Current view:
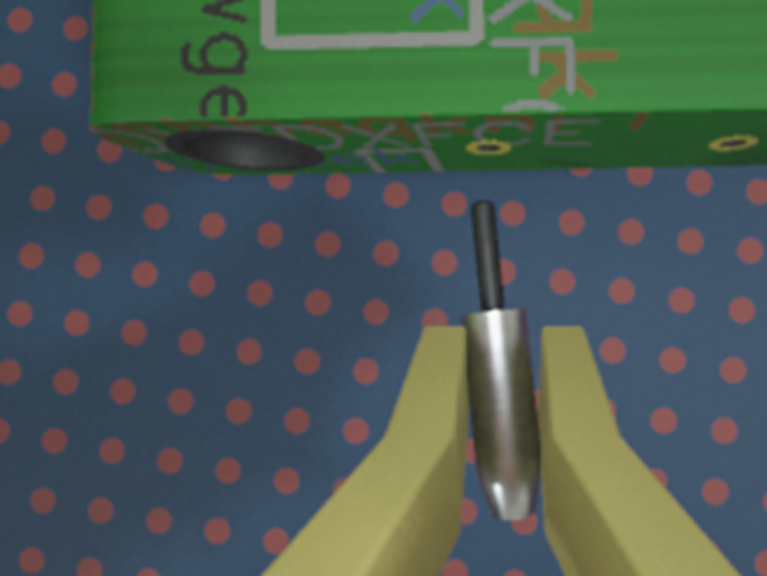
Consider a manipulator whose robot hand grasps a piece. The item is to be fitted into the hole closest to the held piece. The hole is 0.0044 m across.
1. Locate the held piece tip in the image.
(482, 202)

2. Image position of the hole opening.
(488, 148)

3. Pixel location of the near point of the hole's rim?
(488, 144)

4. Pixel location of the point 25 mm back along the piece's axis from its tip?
(497, 354)

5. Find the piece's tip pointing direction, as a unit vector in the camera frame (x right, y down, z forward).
[-0.10, -0.99, 0.04]

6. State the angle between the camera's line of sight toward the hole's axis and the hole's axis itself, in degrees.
74

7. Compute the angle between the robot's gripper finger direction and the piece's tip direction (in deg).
55

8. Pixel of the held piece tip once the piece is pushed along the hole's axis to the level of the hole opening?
(481, 144)

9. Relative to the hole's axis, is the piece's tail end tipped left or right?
Right

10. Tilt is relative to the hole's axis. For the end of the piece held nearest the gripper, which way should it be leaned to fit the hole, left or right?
left

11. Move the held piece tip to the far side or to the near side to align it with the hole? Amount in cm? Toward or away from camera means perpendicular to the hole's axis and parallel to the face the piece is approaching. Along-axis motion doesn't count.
0.2 cm to the far side

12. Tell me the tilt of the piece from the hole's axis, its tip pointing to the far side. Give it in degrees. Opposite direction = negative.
1
